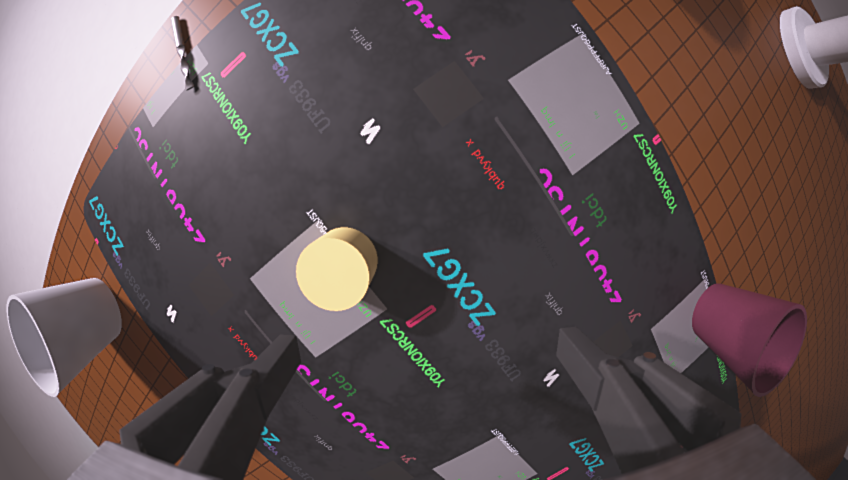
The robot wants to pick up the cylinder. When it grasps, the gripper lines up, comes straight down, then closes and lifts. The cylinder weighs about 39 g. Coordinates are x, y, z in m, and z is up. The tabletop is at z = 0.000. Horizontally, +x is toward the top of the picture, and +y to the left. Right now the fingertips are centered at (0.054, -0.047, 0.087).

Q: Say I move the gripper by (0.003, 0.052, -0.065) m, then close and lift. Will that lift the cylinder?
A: Yes.

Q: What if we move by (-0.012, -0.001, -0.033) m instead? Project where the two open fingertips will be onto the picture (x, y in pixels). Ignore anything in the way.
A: (325, 338) and (533, 333)

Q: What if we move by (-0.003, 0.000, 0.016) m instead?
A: (286, 376) and (571, 368)

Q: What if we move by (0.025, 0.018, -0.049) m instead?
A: (292, 259) and (495, 254)

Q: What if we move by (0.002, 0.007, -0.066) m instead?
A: (324, 290) and (505, 286)

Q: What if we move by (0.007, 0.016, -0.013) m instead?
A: (273, 318) and (514, 316)

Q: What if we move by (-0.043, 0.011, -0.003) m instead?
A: (293, 422) and (517, 421)

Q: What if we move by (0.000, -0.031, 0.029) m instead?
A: (363, 398) and (658, 369)

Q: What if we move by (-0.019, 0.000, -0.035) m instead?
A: (325, 348) and (529, 343)
